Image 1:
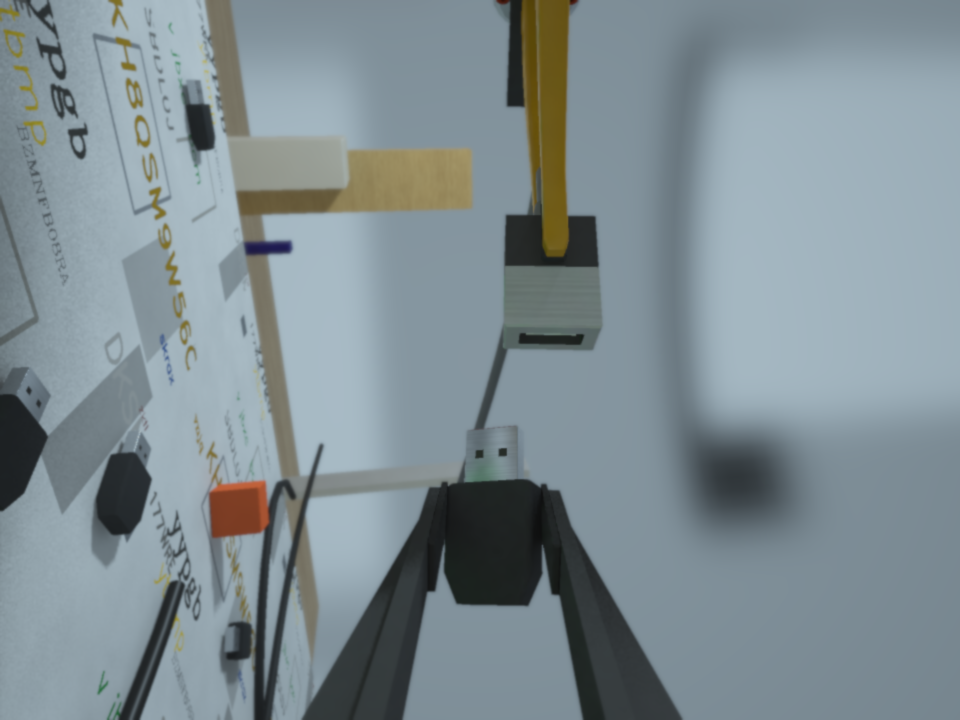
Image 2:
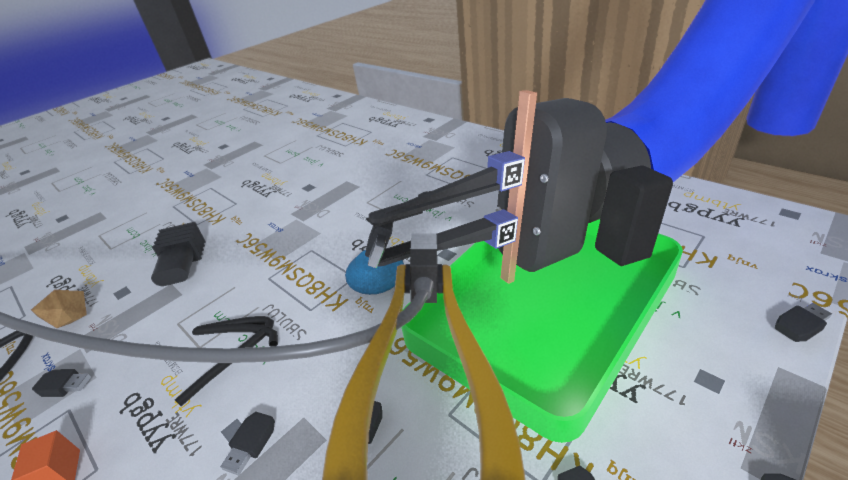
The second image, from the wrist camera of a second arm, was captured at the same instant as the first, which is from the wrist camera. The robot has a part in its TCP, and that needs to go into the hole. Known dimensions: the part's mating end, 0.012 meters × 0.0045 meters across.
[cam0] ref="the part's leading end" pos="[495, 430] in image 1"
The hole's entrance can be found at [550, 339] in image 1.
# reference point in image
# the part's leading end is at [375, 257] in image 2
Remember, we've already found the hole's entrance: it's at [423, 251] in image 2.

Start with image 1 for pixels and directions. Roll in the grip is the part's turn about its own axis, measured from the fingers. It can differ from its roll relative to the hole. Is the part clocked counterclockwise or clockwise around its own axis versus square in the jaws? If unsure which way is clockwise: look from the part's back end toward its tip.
counterclockwise

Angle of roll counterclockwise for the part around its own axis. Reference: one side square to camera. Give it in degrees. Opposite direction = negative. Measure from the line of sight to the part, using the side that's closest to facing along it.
21

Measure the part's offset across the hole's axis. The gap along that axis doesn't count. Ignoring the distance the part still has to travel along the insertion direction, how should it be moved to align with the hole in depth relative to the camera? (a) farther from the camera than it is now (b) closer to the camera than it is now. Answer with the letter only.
b

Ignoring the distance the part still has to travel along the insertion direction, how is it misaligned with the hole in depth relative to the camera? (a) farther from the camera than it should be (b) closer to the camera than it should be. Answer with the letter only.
a

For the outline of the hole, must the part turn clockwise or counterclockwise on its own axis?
clockwise

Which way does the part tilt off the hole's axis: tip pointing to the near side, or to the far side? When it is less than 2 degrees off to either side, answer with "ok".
ok
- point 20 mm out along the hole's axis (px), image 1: [553, 439]
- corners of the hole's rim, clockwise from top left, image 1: [519, 332], [584, 334], [581, 345], [518, 343]
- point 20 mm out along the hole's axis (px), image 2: [423, 229]
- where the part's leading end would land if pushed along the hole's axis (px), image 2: [373, 270]
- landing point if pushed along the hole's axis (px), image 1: [495, 381]
